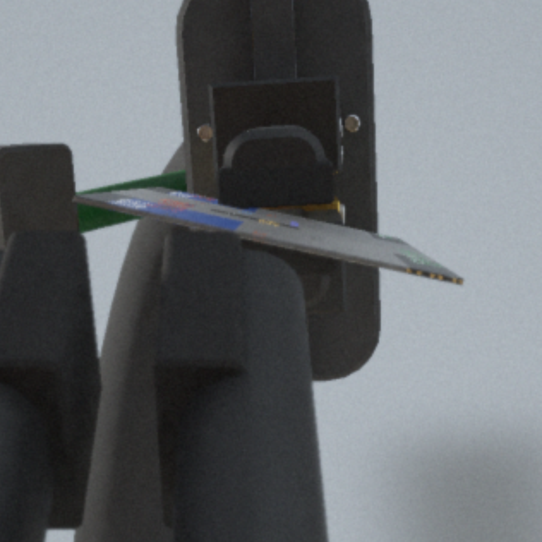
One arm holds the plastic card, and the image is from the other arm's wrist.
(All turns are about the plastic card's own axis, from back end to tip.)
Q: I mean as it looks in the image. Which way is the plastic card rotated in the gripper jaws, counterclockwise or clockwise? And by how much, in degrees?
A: 15.2° clockwise
